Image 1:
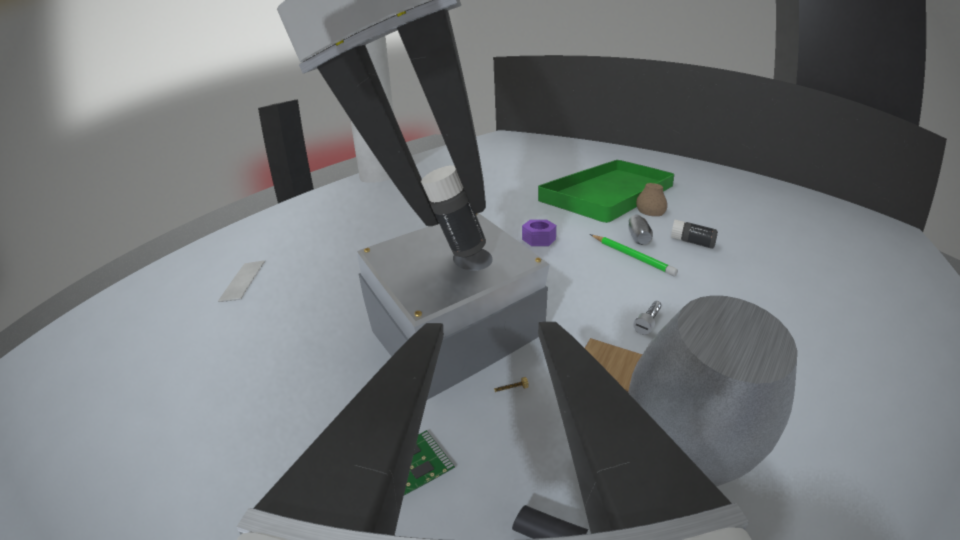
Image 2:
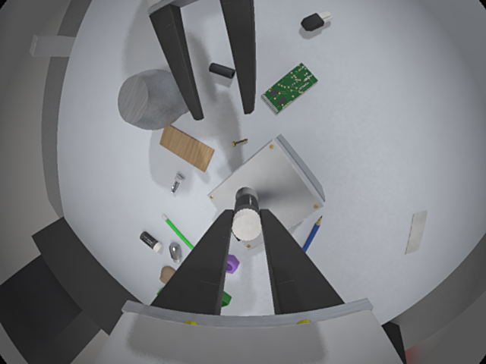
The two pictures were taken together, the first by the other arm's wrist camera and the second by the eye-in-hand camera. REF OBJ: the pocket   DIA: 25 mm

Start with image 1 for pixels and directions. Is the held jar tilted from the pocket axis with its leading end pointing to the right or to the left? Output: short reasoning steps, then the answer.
Leading end at (470, 248)
50 mm back along its center line: (440, 178)
If it were straight, that would be at (473, 174)
The difference has a component of 33.3 px to the left
At about 1.79 px/mm, that's 33.3 / 1.79 = 18.6 mm
Its tail end leans asin(18.6 / 50) = 22° that way, so its leading end points to the right
Answer: Right

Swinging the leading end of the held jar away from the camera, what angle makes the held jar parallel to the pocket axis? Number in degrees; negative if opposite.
+2

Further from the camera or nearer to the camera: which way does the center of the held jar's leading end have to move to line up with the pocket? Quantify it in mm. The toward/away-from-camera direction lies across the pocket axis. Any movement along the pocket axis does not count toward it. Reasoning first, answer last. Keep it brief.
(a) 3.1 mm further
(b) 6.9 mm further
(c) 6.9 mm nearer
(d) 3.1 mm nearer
Image 1: leading end at (470, 248), pocket at (472, 258)
Image 2: leading end at (246, 203), pocket at (246, 199)
Let g be the gap along the axis, d the offset away from image 1's camera, and s the offset to the right in image 1
s ≈ -1.9 mm
In image 1 it looks 6.1 mm out along the axis: 0.8 g + 0.59 d = 6.1
In image 2 it looks 3.6 mm across the axis (down is positive): 0.79 d - 0.62 s = 3.6
Solving: g = 5.4 mm, d = 3.1 mm
Answer: d

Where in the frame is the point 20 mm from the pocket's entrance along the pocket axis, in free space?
(474, 231)

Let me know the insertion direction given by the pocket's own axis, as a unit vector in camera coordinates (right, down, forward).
[-0.05, 0.79, 0.61]

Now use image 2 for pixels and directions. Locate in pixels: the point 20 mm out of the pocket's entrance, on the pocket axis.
(238, 205)

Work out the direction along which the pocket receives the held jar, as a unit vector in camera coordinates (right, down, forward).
[0.39, -0.20, 0.90]

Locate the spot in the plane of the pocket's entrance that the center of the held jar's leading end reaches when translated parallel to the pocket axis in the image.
(248, 202)

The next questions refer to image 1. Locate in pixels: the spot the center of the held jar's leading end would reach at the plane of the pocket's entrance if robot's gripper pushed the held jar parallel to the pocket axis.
(469, 255)
